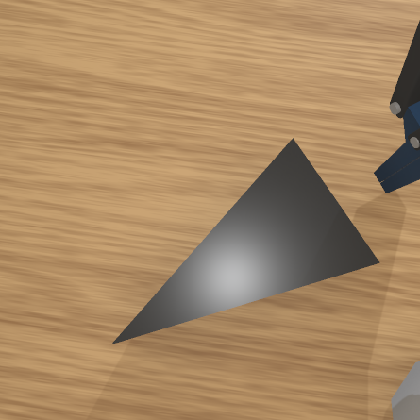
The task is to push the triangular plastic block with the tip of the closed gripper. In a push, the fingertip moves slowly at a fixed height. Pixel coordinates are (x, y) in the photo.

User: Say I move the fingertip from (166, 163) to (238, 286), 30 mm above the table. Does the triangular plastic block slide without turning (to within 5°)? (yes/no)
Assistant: no
